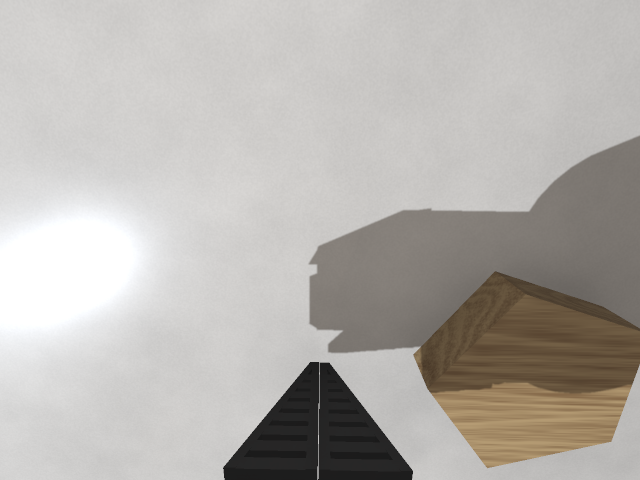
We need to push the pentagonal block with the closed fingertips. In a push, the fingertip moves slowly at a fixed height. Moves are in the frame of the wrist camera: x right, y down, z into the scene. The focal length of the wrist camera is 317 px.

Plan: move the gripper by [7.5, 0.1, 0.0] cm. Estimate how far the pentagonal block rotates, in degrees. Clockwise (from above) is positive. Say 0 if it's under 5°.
0
